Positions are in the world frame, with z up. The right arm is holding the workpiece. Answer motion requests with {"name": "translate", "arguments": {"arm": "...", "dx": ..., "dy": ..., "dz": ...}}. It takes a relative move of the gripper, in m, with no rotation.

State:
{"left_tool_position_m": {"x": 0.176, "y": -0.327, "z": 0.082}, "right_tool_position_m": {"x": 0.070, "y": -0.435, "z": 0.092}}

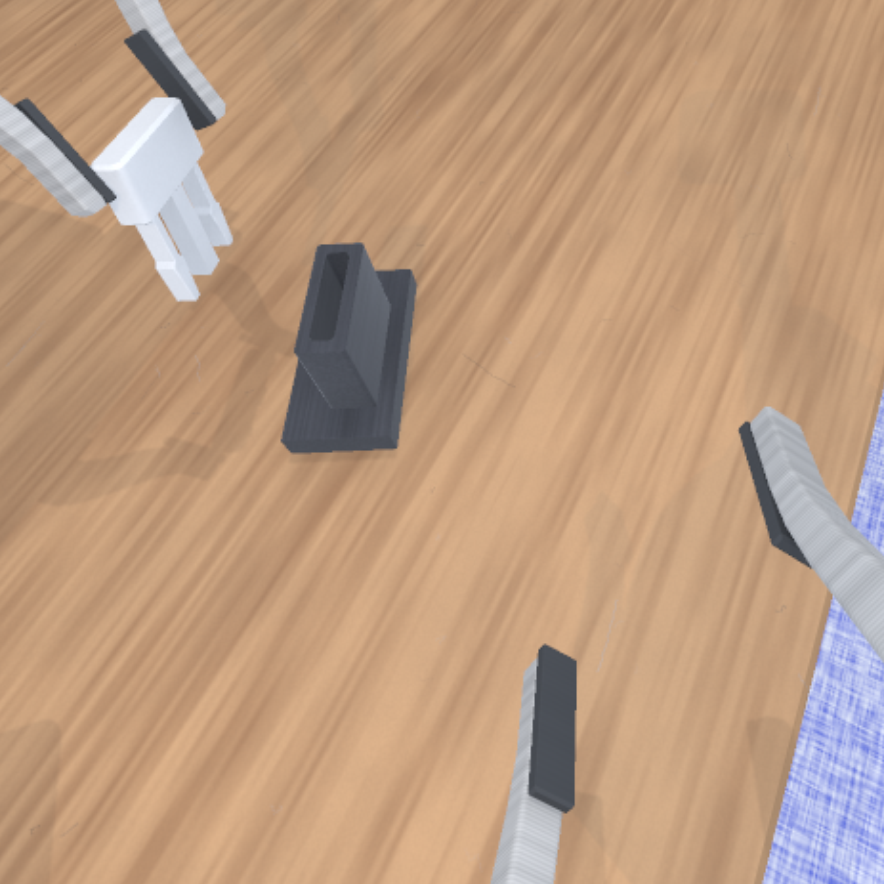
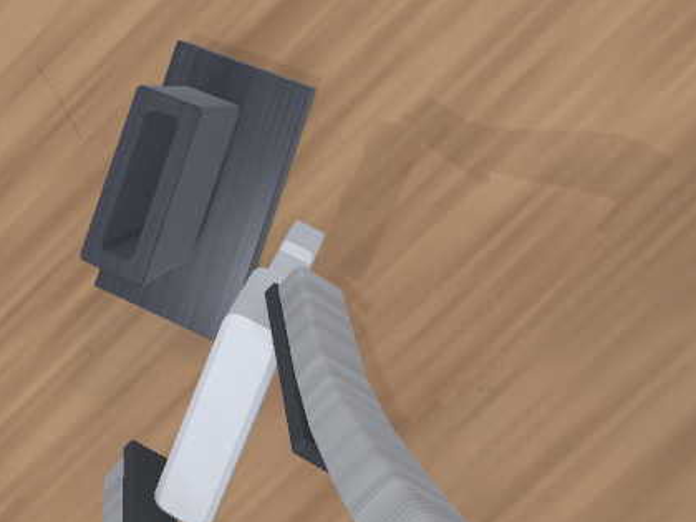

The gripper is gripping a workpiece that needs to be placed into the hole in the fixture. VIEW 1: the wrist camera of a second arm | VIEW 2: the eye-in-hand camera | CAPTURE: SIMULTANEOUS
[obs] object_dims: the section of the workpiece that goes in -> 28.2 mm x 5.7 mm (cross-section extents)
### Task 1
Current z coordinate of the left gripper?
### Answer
0.082 m
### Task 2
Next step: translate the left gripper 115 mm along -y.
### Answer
{"name": "translate", "arguments": {"arm": "left", "dx": 0.000, "dy": -0.115, "dz": 0.000}}
